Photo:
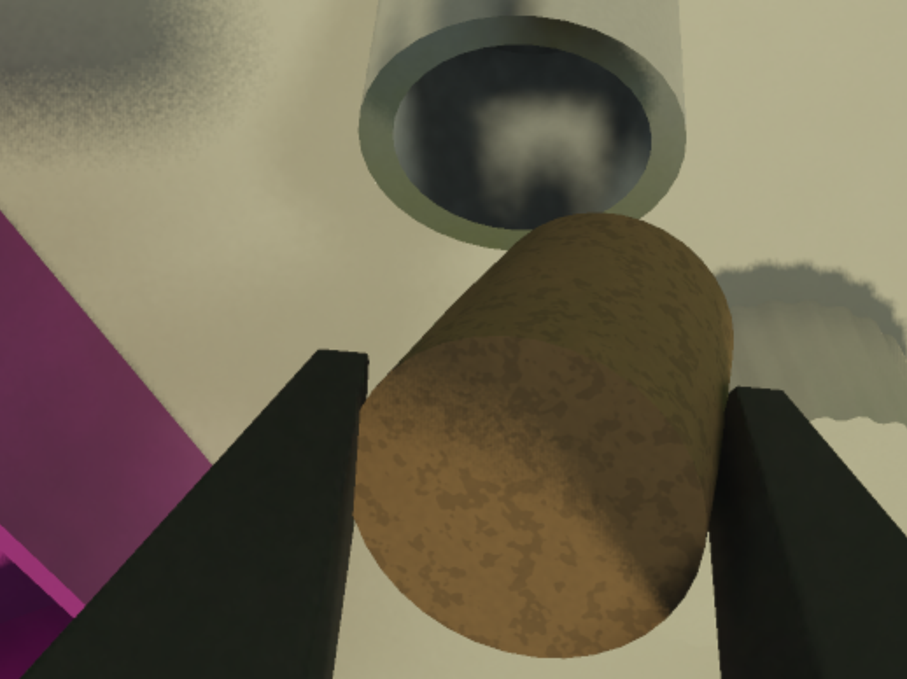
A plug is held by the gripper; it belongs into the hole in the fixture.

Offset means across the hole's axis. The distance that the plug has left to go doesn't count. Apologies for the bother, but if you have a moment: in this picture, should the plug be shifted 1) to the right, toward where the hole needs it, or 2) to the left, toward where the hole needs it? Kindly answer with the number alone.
2
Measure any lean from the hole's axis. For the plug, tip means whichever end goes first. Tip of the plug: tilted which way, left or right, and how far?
14° to the right
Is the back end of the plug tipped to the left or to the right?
left
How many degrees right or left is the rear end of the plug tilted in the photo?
14° left.
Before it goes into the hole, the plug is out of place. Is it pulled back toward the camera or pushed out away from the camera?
Pushed out
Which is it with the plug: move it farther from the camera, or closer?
Move it closer to the camera, 1 mm.
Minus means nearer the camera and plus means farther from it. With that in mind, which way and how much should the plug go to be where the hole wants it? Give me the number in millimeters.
-1 mm
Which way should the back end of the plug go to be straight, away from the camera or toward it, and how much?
Away from the camera, 25 degrees.
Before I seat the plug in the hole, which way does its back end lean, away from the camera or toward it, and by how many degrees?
Toward the camera, by 25 degrees.
